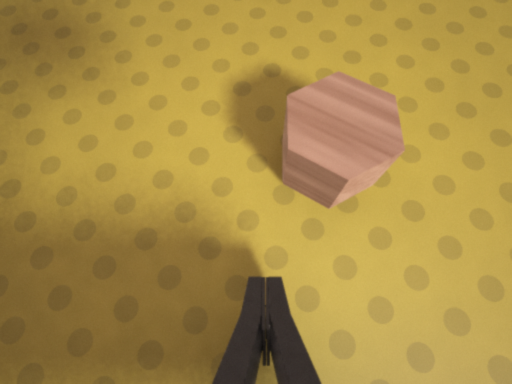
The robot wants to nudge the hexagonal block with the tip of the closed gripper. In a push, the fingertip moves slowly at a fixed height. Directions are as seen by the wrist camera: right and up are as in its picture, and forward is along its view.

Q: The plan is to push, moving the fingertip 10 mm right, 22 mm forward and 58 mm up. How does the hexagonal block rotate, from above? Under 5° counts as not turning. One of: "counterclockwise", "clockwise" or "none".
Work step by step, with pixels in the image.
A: The push goes from [265, 294] to [285, 158].
In the image, it goes mostly up.
The center of mass is at [333, 143]. Projected to the push's height, it's at [329, 152].
The push's line passes left of the center of mass.
Pushing up, left of the center of mass, turns it clockwise.
Answer: clockwise
